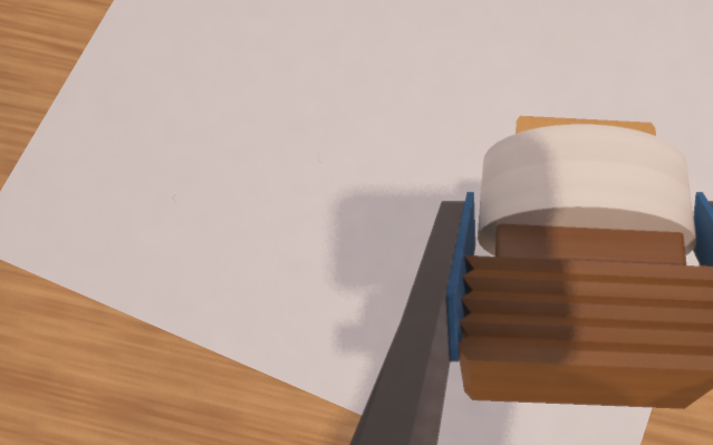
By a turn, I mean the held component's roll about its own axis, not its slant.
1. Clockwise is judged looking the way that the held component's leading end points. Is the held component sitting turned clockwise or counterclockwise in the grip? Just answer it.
clockwise

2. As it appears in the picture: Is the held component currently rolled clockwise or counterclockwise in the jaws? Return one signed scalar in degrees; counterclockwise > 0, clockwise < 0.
-3

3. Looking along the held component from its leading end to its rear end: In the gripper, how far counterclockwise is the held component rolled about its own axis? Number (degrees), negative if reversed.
3
